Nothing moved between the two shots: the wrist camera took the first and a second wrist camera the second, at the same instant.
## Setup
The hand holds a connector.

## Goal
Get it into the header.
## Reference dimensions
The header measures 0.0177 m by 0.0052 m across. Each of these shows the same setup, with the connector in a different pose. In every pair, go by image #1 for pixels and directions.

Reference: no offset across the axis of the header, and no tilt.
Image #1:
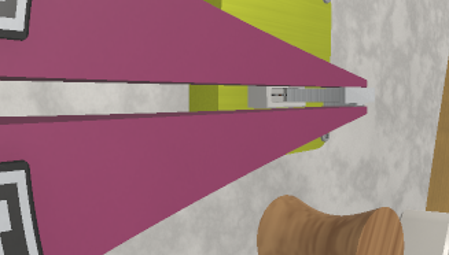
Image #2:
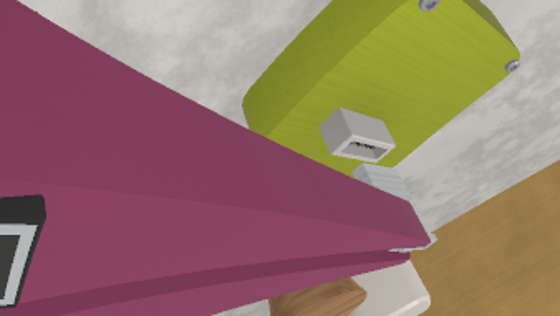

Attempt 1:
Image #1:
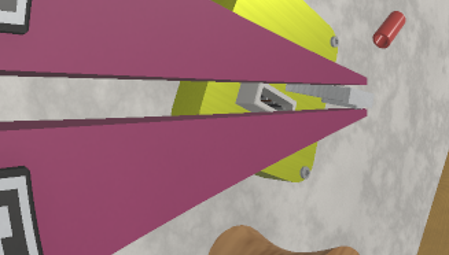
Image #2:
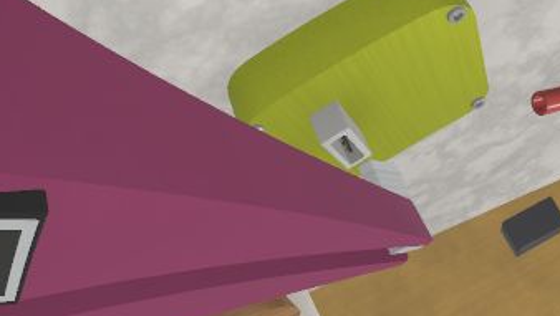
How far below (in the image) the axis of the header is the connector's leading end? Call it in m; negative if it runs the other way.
-0.0056
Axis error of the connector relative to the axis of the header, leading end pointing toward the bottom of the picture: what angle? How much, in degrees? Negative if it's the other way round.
-9
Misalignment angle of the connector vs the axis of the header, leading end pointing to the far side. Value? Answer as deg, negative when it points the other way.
-6
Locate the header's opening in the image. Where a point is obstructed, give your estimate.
(277, 102)
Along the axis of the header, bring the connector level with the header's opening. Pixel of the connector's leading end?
(280, 87)
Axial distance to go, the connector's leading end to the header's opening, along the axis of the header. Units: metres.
0.0090 m

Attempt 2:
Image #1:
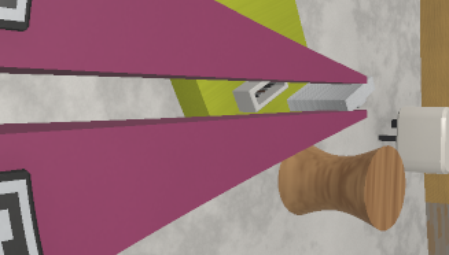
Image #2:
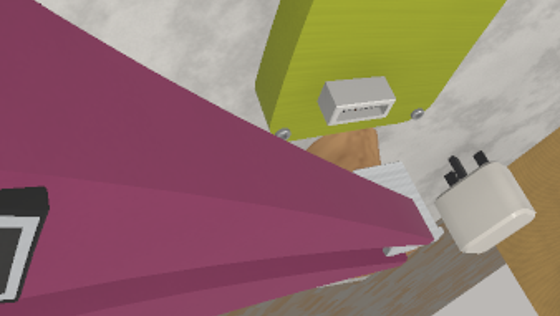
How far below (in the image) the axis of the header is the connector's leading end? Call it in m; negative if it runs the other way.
0.0021
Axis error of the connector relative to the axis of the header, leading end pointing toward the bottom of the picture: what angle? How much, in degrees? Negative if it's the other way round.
0
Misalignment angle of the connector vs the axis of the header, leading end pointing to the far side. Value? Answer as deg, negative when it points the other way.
0
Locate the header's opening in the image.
(270, 88)
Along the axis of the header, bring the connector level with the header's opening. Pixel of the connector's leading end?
(261, 94)
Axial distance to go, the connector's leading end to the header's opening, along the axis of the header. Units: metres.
0.0208 m

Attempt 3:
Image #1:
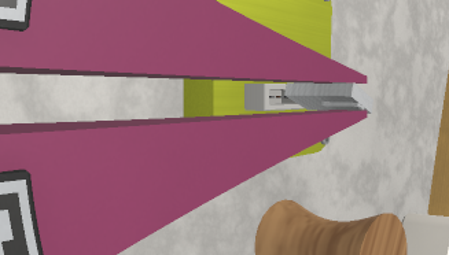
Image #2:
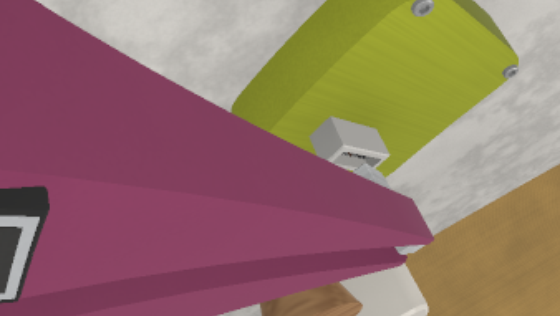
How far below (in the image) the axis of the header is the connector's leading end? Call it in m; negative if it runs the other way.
0.0000
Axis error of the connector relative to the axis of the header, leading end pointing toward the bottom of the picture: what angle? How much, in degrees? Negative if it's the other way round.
-1
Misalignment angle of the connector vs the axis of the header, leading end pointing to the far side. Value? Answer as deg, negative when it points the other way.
-9
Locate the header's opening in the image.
(285, 96)
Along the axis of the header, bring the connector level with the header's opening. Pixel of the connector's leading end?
(289, 97)
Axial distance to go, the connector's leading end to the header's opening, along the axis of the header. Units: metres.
0.0035 m
